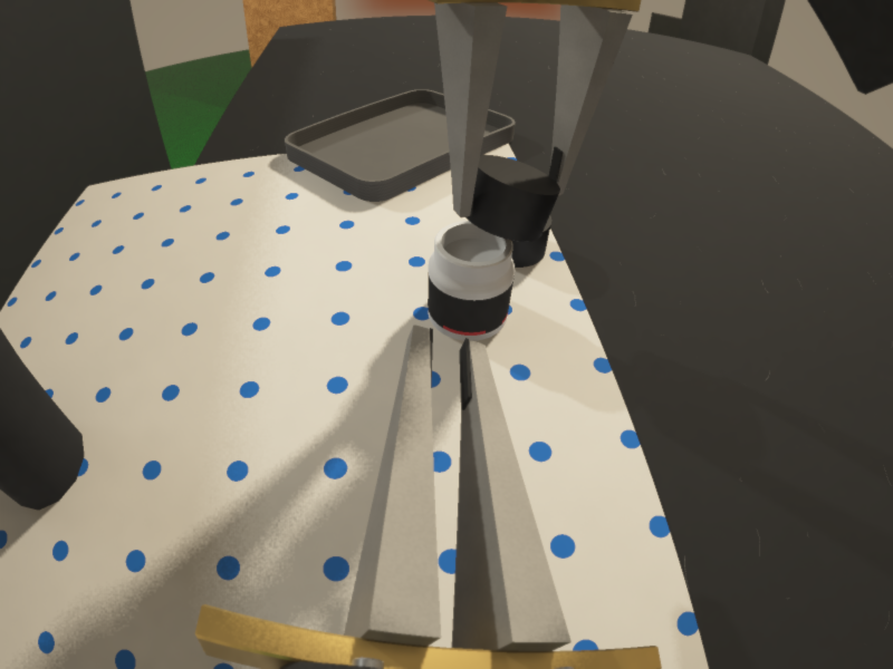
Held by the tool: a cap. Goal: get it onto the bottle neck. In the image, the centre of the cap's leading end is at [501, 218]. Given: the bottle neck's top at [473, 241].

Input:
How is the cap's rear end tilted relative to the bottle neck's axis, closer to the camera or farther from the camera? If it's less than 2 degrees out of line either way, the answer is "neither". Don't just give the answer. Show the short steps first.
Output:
Leading end at [501, 218]
20 mm back along its center line: [515, 180]
If it were straight, that would be at [505, 181]
The difference has a component of 3.6 px farther from the camera
At about 1.09 px/mm, that's 3.6 / 1.09 = 3.3 mm
Its rear end leans asin(3.3 / 20) = 9° that way, so its leading end points closer to the camera
=> farther

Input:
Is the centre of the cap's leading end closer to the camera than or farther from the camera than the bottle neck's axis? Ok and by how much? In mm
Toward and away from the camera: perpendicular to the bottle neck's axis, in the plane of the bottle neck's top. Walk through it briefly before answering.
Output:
Leading end at [501, 218], bottle neck at [473, 241]
Gap along the axis ≈ 8.5 mm
Pushed straight on, it lands at [499, 233]
Its miss has a component of 10.6 px farther from the camera
Scale that way ≈ 1.26 px/mm
Offset = 10.6 / 1.26 = 8.4 mm
=> farther, 8.4 mm

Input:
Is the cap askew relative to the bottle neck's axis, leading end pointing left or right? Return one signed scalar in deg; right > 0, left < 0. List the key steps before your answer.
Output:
Leading end at [501, 218]
20 mm back along its center line: [515, 180]
If it were straight, that would be at [505, 181]
The difference has a component of 10.1 px right
At about 2.29 px/mm, that's 10.1 / 2.29 = 4.4 mm
Its rear end leans asin(4.4 / 20) = 13° that way, so its leading end points left
=> -13
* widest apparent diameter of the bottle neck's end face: 76 px
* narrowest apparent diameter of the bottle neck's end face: 45 px
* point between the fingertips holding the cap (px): [510, 203]
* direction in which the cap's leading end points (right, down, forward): [-0.27, 0.74, 0.61]
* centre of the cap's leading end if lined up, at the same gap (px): [475, 226]
